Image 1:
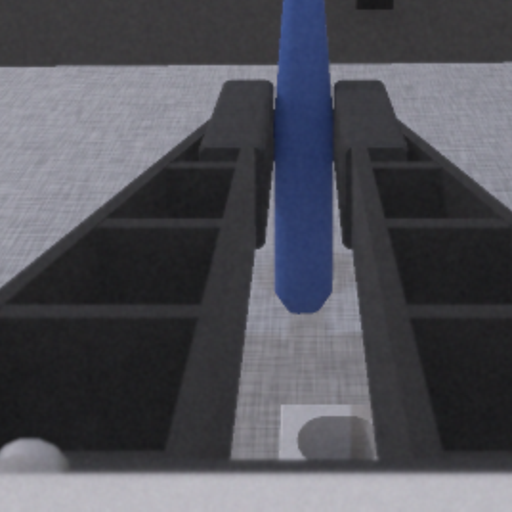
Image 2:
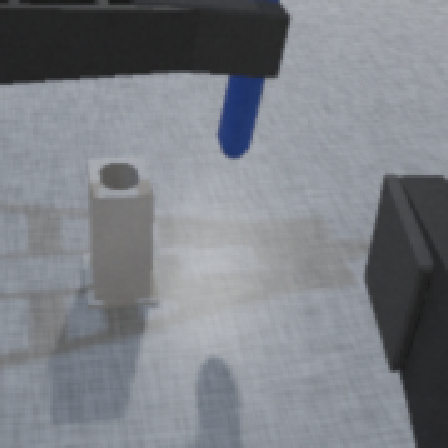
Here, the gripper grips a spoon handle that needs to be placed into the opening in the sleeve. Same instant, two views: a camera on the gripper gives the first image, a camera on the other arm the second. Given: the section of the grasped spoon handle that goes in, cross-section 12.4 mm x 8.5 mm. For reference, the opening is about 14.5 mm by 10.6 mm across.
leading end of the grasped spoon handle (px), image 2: [230, 152]
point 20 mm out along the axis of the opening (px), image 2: [118, 111]
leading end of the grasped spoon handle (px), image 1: [303, 307]
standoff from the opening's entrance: 0.16 cm
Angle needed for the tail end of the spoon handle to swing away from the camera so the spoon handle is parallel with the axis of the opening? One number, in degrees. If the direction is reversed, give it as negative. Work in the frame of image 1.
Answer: -7
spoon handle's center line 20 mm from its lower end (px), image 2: [244, 90]
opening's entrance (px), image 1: [338, 440]
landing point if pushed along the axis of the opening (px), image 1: [303, 313]
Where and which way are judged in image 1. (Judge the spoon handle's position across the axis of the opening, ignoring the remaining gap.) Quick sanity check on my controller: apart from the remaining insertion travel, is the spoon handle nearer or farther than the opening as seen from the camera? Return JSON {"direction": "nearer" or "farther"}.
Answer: {"direction": "farther"}
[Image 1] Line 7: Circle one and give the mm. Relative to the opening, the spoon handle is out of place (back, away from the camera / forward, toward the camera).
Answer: Back, away from the camera, 32.8 mm
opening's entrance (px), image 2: [118, 176]
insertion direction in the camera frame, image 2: [0.01, 0.87, 0.49]
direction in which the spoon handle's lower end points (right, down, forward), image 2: [-0.11, 0.87, 0.48]
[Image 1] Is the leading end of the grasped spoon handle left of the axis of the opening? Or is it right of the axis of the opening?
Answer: left
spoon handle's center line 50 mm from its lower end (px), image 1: [303, 77]
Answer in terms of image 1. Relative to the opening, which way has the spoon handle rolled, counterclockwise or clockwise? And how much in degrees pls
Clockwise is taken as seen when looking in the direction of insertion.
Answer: counterclockwise, 7°
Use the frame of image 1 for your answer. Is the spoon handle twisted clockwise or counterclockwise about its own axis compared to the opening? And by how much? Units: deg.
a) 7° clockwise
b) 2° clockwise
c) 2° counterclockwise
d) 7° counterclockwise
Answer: d
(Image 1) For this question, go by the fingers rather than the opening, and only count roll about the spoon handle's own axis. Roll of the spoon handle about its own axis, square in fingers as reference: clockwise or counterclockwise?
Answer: counterclockwise
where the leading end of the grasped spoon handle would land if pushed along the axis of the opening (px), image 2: [230, 157]
